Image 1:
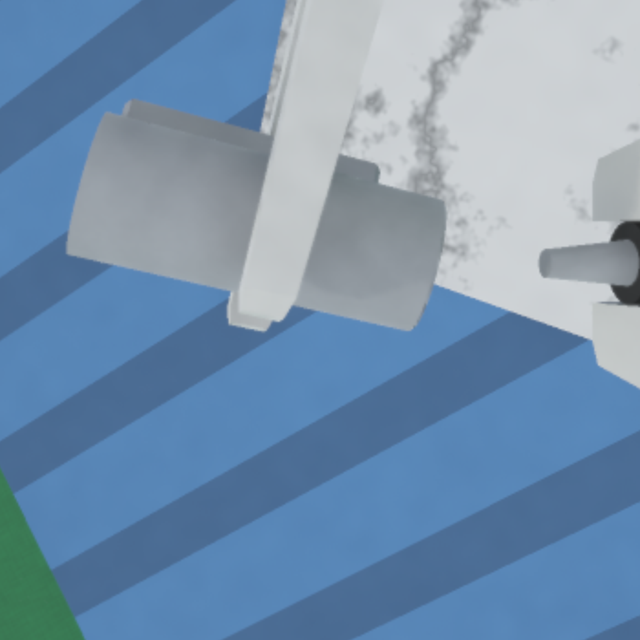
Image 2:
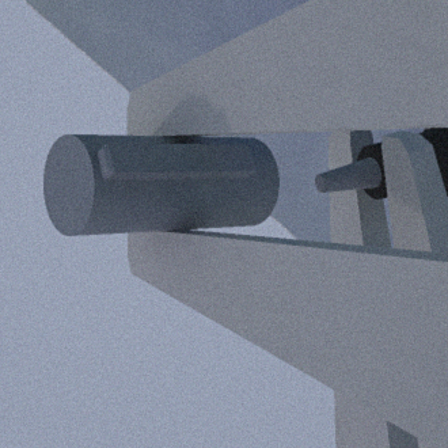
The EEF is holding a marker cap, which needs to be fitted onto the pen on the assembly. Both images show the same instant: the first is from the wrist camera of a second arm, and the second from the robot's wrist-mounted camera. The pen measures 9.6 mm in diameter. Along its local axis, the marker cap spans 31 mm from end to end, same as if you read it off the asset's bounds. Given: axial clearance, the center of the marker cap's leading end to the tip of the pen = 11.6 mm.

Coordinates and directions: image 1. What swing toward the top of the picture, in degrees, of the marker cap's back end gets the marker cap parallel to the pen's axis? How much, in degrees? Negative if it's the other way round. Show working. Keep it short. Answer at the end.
Leading end at (427, 265)
30 mm back along its center line: (101, 186)
If it were straight, that would be at (92, 269)
The difference has a component of 84.9 px toward the top of the picture
At about 11.49 px/mm, that's 84.9 / 11.49 = 7.4 mm
Its back end leans asin(7.4 / 30) = 14° that way, so its leading end points toward the bottom of the picture
So: -14

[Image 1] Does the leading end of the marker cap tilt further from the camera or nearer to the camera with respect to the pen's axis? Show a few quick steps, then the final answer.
If it were straight, the marker cap would be seen about 69° from end-on
It's seen about 80° from end-on
Its back end leans 80 - 69 = 11° further from the camera, so its leading end points nearer to the camera
So: Nearer

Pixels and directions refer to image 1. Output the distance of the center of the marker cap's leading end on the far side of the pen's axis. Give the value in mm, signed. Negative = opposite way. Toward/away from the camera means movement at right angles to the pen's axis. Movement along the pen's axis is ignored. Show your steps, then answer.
Image 1: leading end at (427, 265), pen at (545, 263)
Image 2: leading end at (250, 181), pen at (319, 183)
Let g be the gap along the axis, d the offset away from image 1's camera, and s the offset downward in image 1
s ≈ 0.1 mm
In image 1 it looks 11.4 mm out along the axis: 0.89 g + 0.45 d = 11.4
In image 2 it looks -2.4 mm across the axis (down is positive): -0.97 d - 0.23 s = -2.4
Solving: g = 11.6 mm, d = 2.5 mm
So: 2.5

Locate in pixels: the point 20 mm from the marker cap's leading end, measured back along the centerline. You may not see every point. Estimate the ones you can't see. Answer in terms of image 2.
(139, 183)

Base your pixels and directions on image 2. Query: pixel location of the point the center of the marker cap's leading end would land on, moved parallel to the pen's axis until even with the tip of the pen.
(317, 167)

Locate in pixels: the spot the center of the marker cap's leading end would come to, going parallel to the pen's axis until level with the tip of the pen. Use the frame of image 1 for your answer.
(534, 264)

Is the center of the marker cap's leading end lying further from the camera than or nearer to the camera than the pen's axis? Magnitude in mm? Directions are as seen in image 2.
0.4 mm nearer
